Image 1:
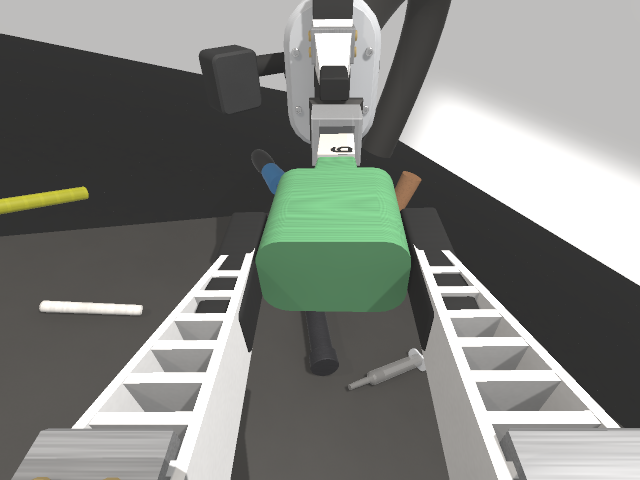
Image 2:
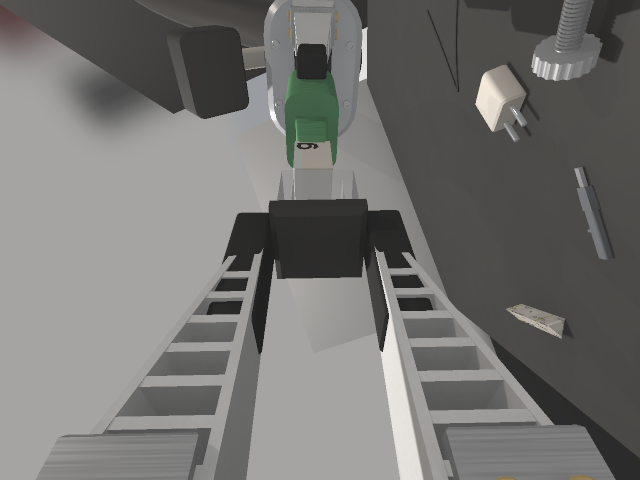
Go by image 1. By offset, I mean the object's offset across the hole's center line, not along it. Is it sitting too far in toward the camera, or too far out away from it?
Too far in toward the camera
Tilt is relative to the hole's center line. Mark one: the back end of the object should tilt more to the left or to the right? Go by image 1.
right
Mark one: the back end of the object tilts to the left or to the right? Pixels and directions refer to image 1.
left
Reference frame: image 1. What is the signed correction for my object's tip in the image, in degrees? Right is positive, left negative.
-2°
